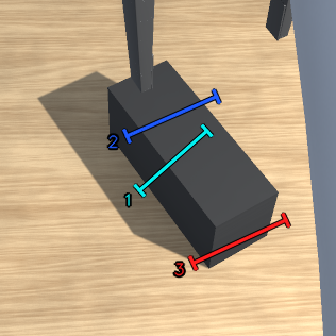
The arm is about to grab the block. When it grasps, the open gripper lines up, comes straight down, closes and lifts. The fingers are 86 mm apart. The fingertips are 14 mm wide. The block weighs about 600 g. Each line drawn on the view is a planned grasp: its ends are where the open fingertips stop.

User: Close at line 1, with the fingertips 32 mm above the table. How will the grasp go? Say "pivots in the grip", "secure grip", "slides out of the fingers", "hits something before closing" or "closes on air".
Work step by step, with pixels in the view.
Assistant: Open fingertips: [139, 190] and [206, 130]
Way in: clear.
The fingers overlap it by 36 mm from their tips.
Width at the pads: 63 mm
Once gripped, the pads press on it about 10° from head-on.
Weight: about 600 g
Center of mass: [187, 161], 11 mm horizontally from the middle of where it's gripped
The pads can hold that.
Answer: secure grip
